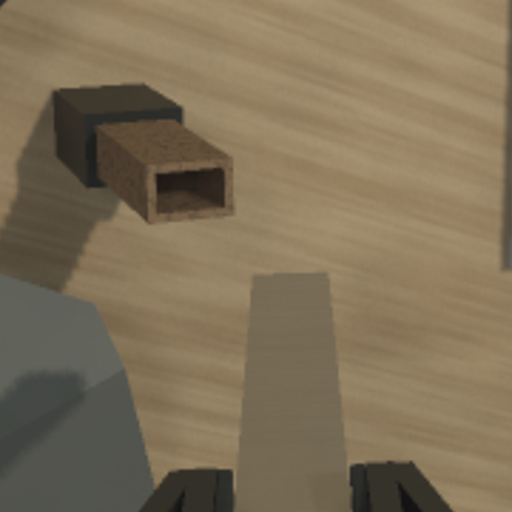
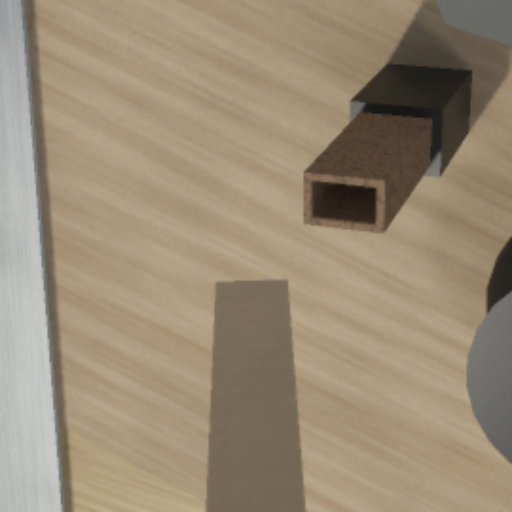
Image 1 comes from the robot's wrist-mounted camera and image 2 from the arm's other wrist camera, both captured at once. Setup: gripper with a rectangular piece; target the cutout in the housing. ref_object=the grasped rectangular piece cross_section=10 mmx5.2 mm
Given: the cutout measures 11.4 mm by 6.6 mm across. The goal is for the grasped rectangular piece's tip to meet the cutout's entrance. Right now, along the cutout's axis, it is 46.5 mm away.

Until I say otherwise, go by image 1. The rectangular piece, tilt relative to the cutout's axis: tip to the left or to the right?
Right

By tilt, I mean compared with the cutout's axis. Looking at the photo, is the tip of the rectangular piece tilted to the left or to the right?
To the right.

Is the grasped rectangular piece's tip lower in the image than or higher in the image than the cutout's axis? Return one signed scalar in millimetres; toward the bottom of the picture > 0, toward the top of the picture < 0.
+3

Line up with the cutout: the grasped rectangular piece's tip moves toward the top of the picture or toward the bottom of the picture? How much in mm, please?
3 mm up
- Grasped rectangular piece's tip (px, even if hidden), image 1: (291, 291)
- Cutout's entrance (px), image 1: (191, 191)
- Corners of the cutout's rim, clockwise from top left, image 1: (155, 174), (224, 167), (225, 207), (157, 214)
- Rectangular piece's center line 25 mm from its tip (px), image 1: (291, 357)
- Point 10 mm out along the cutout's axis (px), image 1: (209, 205)
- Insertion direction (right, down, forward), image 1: [-0.36, -0.23, 0.90]
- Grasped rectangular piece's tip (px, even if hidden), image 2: (252, 296)
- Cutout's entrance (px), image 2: (343, 202)
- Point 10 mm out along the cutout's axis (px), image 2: (326, 223)
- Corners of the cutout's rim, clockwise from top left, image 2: (311, 181), (376, 188), (375, 224), (311, 217)
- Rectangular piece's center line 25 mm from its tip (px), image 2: (253, 382)
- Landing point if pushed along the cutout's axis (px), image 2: (343, 186)
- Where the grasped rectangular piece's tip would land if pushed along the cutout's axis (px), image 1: (191, 209)
